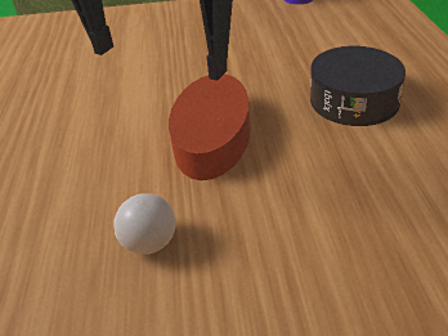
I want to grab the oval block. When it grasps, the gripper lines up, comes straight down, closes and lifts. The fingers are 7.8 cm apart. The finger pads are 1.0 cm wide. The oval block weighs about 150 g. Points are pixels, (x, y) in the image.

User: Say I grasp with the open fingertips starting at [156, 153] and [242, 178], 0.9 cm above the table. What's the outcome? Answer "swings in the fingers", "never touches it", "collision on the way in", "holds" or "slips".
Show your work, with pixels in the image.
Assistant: Way in: clear.
The fingers overlap it by 1.9 cm from their tips.
They meet a corner or a slope.
That's too steep for friction to hold.
Answer: slips
